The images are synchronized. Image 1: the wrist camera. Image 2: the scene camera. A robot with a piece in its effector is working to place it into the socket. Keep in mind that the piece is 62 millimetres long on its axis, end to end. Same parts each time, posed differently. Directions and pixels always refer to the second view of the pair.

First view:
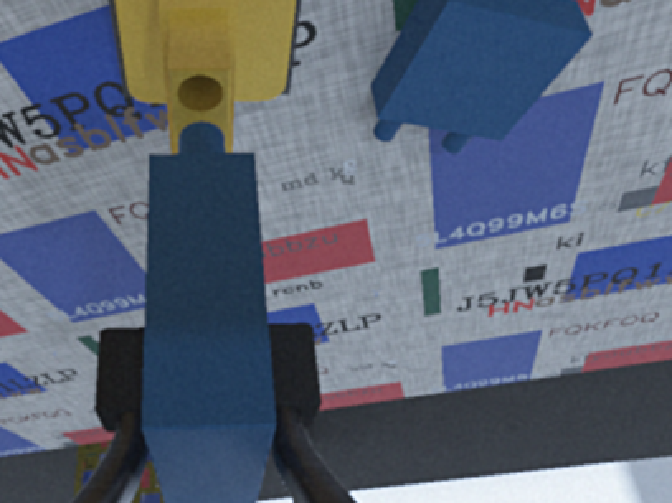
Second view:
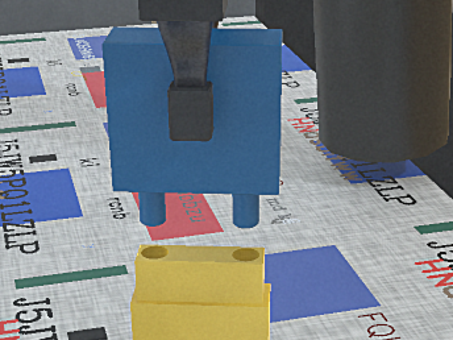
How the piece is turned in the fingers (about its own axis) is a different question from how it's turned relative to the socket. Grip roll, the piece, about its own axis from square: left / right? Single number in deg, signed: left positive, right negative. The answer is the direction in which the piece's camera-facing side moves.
0

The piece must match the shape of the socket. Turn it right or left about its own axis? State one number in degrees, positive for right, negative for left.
0

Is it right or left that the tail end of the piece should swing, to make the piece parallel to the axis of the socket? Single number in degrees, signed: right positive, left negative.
0

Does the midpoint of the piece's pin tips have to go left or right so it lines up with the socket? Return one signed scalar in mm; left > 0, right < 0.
0

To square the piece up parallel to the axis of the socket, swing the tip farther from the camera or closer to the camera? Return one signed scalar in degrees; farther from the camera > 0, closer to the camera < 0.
0

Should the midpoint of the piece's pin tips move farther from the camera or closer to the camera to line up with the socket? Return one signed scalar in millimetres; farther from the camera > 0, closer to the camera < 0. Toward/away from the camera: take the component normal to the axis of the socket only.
0
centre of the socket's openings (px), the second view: (200, 253)

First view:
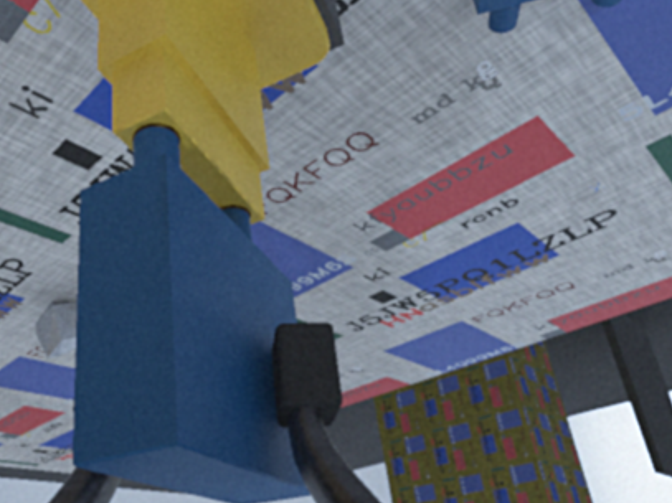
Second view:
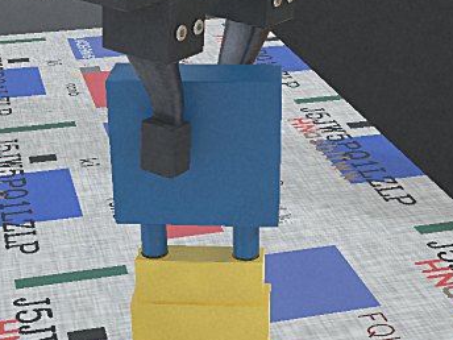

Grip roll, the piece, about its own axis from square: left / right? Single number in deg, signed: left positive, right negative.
-29

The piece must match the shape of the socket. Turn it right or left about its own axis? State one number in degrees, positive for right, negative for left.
0

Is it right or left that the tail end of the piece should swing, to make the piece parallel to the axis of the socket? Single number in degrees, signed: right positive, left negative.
0

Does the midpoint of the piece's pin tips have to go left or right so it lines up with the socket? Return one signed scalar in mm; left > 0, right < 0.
0

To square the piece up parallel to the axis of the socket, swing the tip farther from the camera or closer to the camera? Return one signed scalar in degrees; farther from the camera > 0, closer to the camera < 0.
0

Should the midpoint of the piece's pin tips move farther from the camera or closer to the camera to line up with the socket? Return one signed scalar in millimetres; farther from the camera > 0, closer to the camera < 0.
0
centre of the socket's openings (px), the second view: (200, 253)
